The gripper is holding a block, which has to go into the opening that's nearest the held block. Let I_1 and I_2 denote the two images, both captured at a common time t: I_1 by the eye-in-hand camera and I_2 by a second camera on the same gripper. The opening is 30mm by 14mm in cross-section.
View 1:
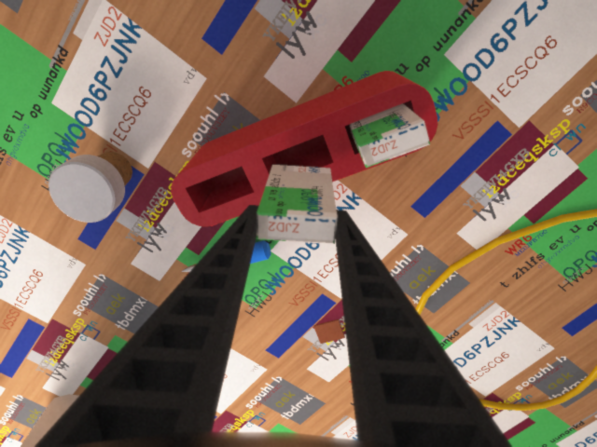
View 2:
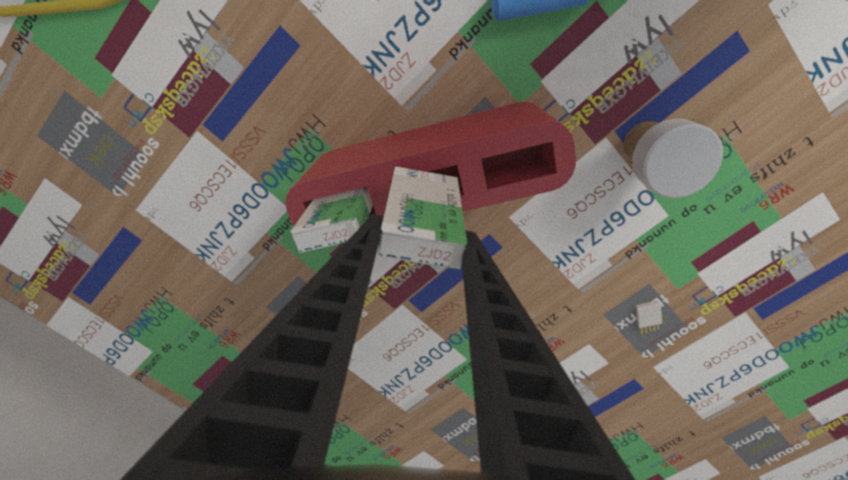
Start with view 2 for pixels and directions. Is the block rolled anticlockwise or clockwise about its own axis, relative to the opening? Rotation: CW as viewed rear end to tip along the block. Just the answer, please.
Clockwise

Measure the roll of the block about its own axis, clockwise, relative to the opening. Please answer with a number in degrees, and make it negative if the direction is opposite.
24.8

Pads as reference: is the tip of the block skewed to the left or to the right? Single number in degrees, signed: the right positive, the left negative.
-0.7

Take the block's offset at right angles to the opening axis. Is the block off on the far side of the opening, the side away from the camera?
No

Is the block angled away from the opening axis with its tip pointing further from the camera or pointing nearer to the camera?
Nearer

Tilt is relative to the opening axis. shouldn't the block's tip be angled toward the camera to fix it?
no

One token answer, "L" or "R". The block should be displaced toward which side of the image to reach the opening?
R

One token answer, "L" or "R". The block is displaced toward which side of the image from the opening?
L
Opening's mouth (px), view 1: (297,160)
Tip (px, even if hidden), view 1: (300,176)
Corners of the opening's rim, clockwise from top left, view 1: (261,158), (323,134), (333,162), (273,185)
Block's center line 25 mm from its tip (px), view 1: (299,195)
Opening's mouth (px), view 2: (426,188)
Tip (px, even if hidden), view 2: (424,182)
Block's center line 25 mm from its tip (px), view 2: (423,207)
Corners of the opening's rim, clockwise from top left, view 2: (389,181), (457,164), (464,194), (398,210)
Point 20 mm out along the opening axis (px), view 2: (426,204)
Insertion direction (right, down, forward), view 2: [0.02, -0.44, 0.90]
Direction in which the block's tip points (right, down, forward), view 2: [0.02, -0.47, 0.88]
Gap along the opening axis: 7.7 mm
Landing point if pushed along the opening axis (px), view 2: (424,176)
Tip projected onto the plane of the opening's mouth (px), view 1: (301,170)
